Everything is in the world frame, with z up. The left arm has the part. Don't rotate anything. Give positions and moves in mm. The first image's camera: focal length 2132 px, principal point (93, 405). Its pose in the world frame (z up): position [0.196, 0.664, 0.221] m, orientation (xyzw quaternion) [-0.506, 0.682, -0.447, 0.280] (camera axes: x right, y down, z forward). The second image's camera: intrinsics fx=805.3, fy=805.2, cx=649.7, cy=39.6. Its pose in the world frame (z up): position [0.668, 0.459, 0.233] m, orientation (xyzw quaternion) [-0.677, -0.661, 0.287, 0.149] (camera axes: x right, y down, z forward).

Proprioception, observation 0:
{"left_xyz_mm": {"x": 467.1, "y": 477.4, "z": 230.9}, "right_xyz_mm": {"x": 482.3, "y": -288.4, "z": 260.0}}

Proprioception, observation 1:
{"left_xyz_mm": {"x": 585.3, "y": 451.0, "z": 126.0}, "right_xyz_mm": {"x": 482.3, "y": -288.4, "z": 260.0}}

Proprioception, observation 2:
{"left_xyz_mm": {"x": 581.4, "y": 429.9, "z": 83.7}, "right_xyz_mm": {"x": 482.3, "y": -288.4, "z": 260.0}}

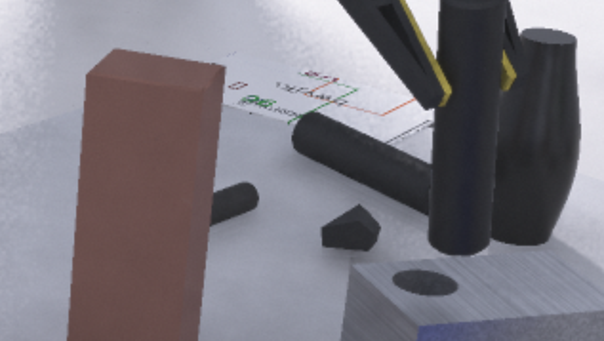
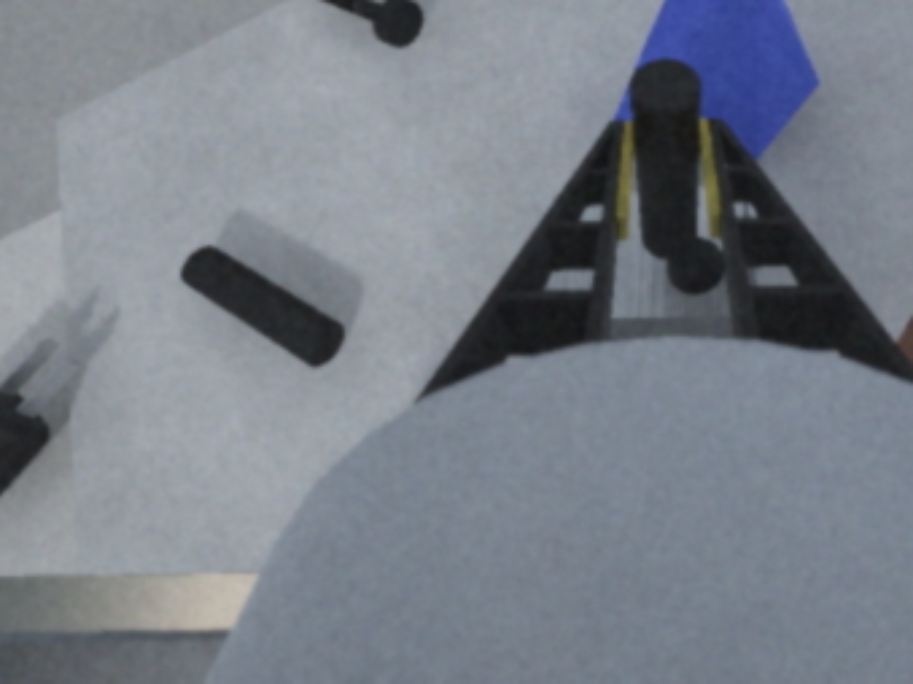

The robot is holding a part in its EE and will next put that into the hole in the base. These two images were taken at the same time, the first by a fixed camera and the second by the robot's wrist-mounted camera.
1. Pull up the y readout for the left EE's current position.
429.9
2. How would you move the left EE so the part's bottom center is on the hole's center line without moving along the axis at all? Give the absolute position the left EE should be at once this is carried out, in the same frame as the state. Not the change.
{"x": 585.0, "y": 434.9, "z": 83.7}
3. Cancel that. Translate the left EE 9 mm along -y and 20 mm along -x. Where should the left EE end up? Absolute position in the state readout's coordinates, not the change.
{"x": 561.4, "y": 420.9, "z": 83.7}
